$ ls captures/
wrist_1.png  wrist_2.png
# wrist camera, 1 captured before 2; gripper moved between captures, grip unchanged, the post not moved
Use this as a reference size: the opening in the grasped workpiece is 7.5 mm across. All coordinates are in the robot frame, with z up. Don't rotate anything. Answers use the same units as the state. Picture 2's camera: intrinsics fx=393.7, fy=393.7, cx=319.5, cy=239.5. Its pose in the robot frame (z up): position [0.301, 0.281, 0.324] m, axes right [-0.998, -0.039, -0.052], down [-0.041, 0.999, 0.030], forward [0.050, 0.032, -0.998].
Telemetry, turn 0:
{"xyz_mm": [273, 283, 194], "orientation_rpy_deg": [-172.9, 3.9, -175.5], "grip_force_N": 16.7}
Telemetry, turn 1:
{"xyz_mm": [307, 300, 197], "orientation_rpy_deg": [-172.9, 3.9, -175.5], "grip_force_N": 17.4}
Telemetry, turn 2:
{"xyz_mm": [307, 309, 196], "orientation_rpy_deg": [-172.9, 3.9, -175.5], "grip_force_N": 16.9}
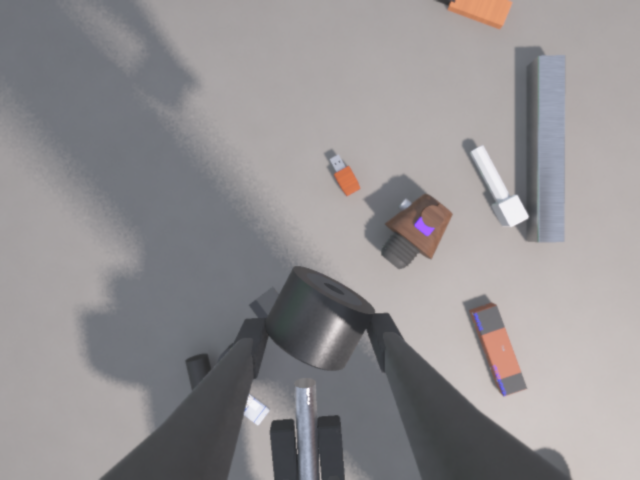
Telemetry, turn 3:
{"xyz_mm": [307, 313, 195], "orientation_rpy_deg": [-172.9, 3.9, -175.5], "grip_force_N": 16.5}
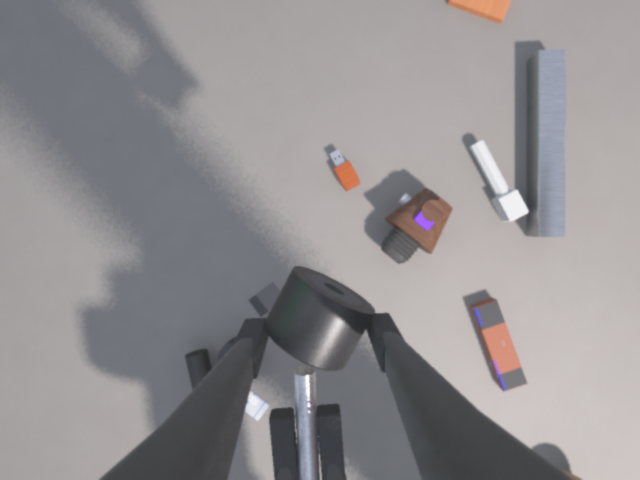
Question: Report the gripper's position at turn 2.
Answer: [307, 309, 196]
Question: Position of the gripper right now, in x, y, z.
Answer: [307, 313, 195]
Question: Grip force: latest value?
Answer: 16.5 N
